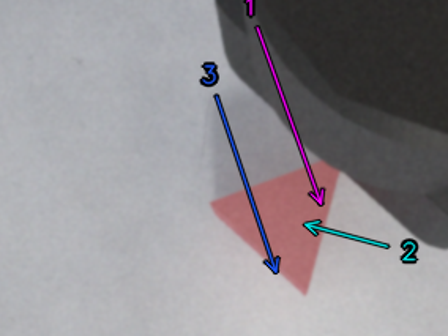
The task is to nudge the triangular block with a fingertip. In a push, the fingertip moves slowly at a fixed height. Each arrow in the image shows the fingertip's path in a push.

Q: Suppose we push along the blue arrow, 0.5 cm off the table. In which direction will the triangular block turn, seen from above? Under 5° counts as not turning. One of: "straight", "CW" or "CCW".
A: CCW

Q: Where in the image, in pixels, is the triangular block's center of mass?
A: (287, 221)
